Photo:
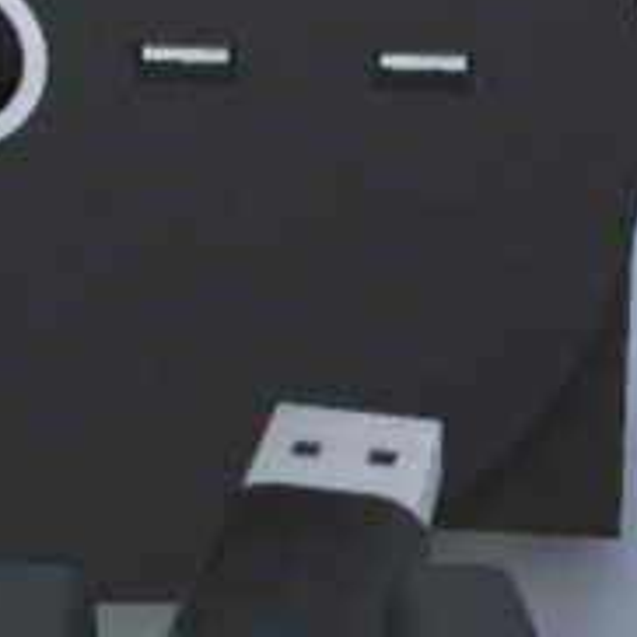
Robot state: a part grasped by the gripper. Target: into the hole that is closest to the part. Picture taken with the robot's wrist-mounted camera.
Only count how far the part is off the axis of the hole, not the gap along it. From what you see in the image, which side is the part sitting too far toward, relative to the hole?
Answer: The left
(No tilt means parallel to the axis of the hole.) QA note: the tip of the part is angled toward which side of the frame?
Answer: Right
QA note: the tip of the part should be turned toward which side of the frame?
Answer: Left
